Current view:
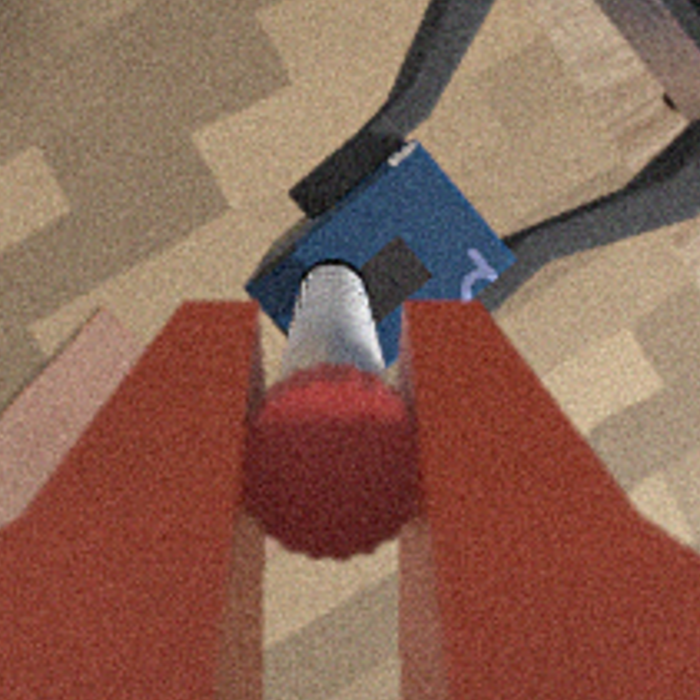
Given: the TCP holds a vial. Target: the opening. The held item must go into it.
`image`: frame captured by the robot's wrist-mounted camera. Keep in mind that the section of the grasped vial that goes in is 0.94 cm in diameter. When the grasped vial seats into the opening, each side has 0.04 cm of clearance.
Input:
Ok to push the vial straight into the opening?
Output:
Yes. It's lined up and straight, so guide it straight in.
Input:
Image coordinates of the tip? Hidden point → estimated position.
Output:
(331, 297)
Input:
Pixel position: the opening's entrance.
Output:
(332, 293)
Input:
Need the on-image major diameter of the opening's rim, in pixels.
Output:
72 px
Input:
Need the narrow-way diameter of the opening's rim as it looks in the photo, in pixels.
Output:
70 px
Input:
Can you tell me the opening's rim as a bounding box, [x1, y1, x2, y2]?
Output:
[297, 258, 368, 329]
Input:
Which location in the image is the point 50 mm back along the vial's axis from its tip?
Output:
(331, 369)
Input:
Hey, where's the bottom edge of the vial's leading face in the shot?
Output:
(331, 327)
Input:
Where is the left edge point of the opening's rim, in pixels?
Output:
(296, 293)
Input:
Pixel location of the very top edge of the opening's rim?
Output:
(332, 258)
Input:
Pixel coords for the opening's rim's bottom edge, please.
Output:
(332, 329)
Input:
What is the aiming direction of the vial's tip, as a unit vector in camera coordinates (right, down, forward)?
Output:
[0.00, -0.22, 0.98]
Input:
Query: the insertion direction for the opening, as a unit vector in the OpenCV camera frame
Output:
[0.00, -0.22, 0.98]
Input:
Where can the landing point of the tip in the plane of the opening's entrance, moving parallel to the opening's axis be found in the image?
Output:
(331, 294)
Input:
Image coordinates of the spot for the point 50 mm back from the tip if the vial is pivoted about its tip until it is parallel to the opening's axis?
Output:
(331, 371)
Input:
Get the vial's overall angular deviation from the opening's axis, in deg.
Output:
0.2°
